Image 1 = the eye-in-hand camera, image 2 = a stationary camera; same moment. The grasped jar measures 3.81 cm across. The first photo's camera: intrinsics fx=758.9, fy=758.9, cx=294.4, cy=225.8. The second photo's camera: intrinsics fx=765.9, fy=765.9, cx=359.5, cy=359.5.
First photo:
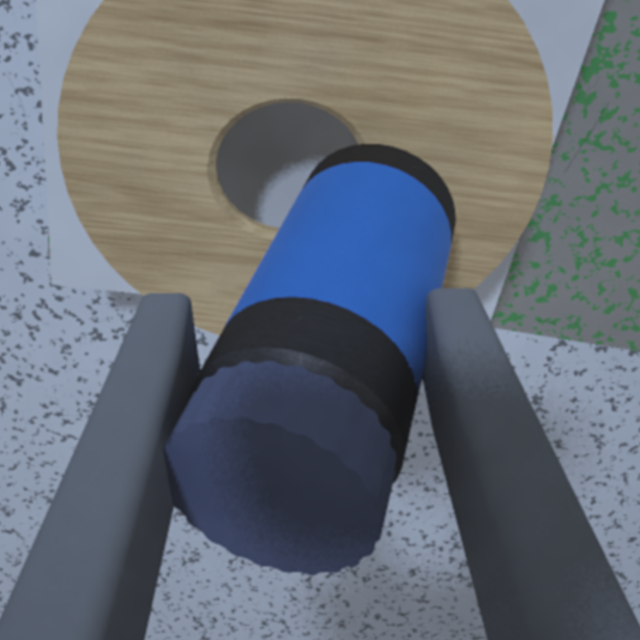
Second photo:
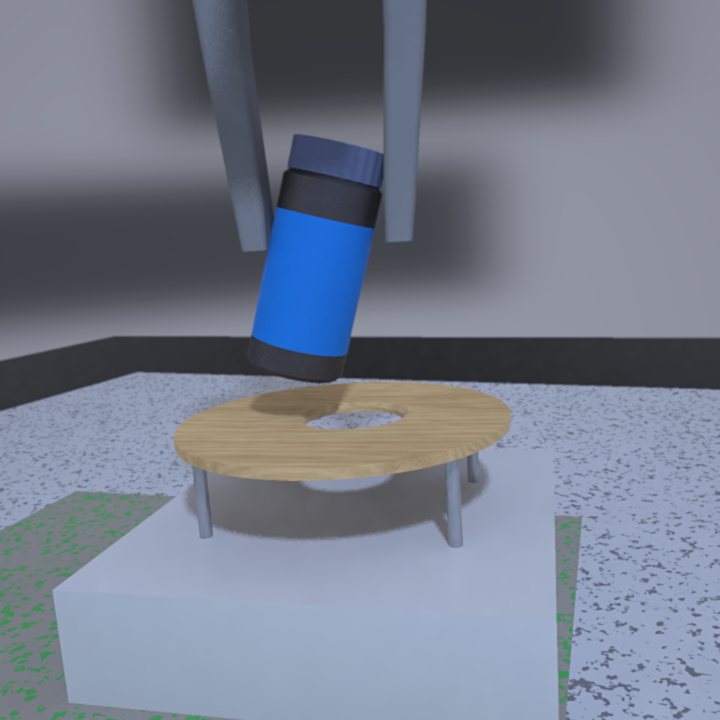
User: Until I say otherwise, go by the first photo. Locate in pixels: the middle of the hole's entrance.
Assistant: (289, 174)
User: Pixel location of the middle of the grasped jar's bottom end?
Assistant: (378, 209)
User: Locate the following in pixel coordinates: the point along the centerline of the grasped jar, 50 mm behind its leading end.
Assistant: (328, 341)
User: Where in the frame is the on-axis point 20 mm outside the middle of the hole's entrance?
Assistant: (288, 214)
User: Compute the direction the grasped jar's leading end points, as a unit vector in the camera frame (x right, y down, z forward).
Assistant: [0.29, -0.53, 0.80]
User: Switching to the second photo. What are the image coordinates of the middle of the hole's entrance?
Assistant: (353, 414)
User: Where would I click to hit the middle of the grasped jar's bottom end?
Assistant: (293, 370)
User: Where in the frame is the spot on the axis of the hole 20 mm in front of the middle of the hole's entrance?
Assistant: (349, 364)
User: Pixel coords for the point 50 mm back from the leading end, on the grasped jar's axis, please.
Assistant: (320, 245)
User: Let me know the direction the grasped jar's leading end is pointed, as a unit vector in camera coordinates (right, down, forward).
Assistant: [-0.22, 0.96, 0.19]
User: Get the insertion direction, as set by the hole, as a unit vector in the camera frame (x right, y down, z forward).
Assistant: [0.07, 0.98, 0.17]
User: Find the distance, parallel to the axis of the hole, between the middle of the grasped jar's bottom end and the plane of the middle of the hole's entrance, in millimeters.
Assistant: 19.1 mm
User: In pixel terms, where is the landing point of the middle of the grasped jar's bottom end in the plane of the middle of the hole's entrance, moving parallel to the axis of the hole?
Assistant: (297, 417)
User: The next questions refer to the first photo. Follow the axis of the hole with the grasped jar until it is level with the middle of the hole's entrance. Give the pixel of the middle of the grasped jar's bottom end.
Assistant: (372, 171)
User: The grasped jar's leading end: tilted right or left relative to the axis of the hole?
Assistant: right
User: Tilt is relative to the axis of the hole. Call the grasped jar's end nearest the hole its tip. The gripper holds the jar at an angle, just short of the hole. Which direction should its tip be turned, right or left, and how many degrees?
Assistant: Left, 16 degrees
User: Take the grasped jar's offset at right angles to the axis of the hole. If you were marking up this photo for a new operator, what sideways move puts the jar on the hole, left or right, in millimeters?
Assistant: Left, 22.3 mm
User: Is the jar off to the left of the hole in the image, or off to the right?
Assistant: It's off to the right.
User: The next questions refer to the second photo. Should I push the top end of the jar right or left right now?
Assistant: Left
